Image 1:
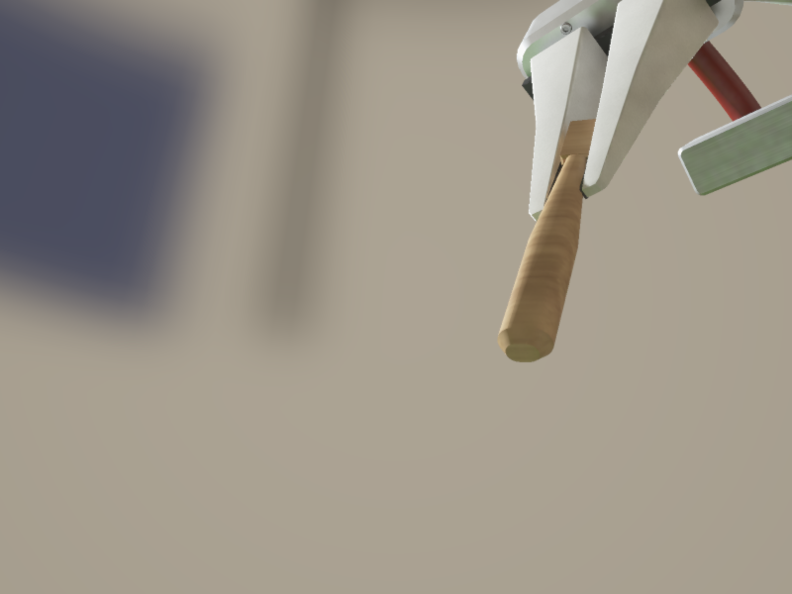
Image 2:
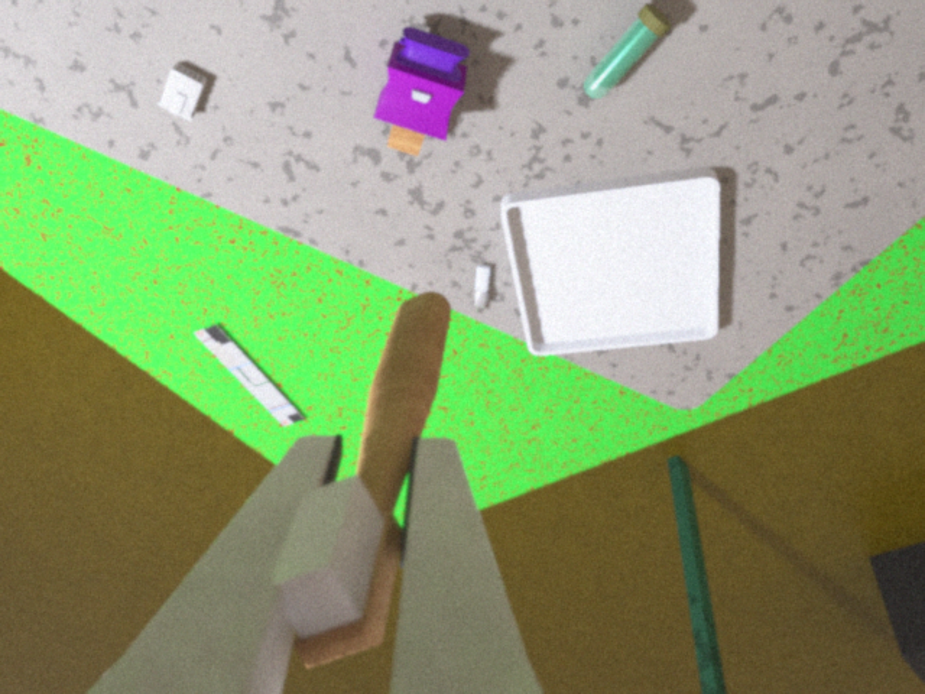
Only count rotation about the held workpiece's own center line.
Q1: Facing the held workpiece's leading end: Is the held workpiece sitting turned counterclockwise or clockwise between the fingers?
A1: Clockwise
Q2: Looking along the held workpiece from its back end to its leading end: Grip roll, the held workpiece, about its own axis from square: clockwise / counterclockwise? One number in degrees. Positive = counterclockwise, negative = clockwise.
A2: +26
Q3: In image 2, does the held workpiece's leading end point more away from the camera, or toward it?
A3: Away
